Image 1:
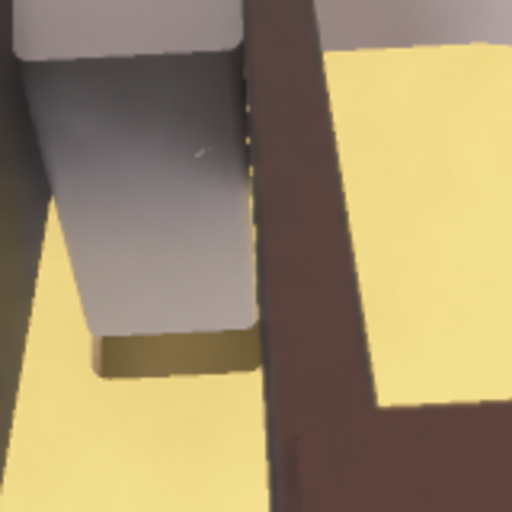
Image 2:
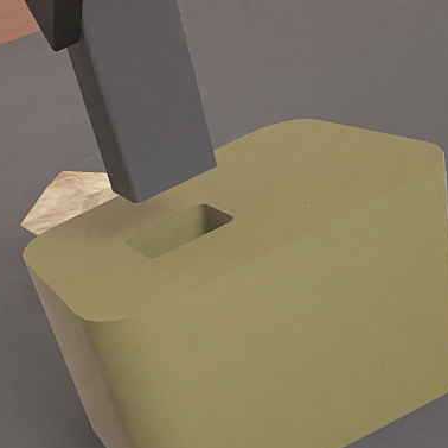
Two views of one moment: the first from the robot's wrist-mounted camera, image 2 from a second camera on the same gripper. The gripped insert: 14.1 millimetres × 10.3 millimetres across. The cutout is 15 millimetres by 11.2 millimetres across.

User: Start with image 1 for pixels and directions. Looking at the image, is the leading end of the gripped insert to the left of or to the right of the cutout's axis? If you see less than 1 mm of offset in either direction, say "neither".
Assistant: neither
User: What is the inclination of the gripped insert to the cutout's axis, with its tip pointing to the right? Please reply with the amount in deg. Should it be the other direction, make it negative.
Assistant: 0
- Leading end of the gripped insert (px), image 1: (170, 275)
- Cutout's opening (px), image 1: (176, 315)
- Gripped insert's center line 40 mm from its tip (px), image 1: (134, 36)
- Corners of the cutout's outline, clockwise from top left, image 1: (89, 260), (259, 251), (266, 371), (91, 381)
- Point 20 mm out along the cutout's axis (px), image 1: (161, 221)
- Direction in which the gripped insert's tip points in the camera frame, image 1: [0.03, 0.44, 0.90]
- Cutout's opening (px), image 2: (178, 229)
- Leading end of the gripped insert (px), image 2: (163, 178)
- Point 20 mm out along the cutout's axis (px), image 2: (143, 109)
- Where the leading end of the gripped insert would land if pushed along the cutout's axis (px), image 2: (178, 229)
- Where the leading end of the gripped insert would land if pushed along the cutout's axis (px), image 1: (176, 314)
